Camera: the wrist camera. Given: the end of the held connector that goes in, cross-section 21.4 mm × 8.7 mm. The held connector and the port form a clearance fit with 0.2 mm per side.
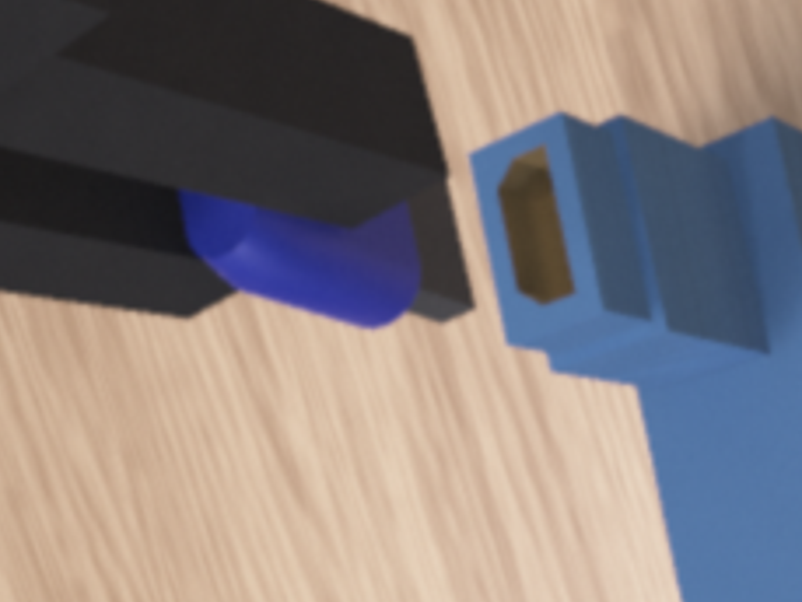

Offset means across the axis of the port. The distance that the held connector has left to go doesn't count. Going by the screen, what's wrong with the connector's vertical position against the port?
It's low

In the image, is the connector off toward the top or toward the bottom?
Bottom

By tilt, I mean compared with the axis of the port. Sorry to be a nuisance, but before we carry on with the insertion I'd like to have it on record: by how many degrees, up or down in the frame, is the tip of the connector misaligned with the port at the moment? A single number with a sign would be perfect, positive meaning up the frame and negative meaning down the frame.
-4°

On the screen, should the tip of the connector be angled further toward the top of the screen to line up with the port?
Yes

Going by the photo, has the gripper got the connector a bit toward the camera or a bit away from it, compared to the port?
A bit toward the camera, 3.5 mm.

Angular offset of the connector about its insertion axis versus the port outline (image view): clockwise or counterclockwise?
counterclockwise

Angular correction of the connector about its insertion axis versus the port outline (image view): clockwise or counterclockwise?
clockwise
